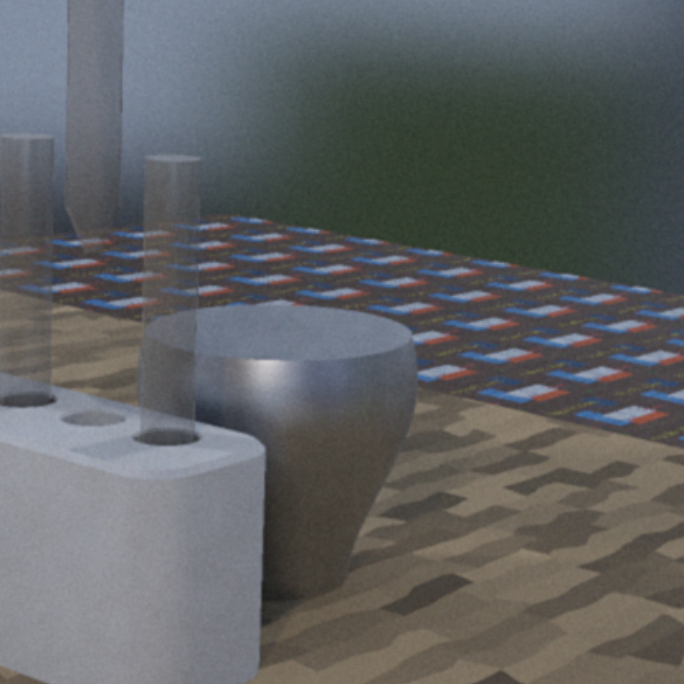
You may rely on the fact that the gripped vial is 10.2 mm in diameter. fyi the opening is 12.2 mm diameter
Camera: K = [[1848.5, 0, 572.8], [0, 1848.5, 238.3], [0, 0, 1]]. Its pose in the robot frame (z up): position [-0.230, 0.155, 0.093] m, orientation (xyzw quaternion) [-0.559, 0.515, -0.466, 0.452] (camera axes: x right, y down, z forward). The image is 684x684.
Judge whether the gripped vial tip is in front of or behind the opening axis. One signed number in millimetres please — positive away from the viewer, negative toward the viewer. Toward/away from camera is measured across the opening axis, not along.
-4

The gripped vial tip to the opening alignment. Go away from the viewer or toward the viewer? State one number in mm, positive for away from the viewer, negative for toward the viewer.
4

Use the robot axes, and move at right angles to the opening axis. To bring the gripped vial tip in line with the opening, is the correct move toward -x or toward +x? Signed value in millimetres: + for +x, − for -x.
4

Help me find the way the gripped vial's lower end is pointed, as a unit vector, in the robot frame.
[0.00, 0.00, -1.00]

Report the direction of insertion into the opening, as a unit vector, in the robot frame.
[0.00, 0.00, -1.00]

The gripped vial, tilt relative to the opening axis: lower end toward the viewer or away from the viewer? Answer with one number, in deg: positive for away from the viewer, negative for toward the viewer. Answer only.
0

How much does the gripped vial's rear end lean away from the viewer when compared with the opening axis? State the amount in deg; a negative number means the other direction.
0

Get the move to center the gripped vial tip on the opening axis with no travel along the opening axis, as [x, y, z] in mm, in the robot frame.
[3.8, 0.3, 0.0]
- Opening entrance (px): (93, 417)
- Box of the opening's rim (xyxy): [61, 409, 125, 425]
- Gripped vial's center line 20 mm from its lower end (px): (93, 149)
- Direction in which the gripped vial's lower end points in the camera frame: [-0.06, 0.99, 0.16]
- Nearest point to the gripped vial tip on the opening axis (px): (96, 250)
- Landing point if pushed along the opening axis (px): (89, 422)
